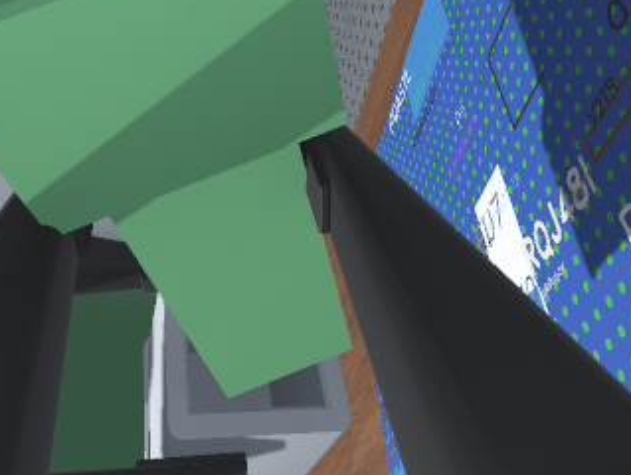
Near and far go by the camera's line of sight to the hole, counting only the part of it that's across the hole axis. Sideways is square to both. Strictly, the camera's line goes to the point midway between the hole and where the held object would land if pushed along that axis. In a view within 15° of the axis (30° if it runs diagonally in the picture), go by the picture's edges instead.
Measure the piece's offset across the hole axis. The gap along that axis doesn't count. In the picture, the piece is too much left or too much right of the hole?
Too much right
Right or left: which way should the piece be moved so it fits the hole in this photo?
left
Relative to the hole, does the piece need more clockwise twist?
Yes.
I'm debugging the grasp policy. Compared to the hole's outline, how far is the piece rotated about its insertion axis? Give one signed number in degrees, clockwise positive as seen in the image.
-11°
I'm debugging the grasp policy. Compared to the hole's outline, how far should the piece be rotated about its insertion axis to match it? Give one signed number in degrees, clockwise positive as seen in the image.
11°
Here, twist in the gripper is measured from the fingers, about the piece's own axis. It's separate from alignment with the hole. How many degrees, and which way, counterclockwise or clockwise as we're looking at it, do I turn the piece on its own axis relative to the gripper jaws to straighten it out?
11 degrees clockwise
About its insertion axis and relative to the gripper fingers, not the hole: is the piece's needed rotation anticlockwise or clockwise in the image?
clockwise
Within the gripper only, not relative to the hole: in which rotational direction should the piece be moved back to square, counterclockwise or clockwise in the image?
Clockwise
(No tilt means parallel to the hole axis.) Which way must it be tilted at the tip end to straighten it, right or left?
left
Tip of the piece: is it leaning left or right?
Right.
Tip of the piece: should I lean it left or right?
Left.
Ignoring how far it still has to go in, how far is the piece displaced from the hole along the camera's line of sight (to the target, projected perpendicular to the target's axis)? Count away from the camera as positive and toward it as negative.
-2 mm
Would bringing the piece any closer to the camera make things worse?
Yes
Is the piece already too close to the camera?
Yes
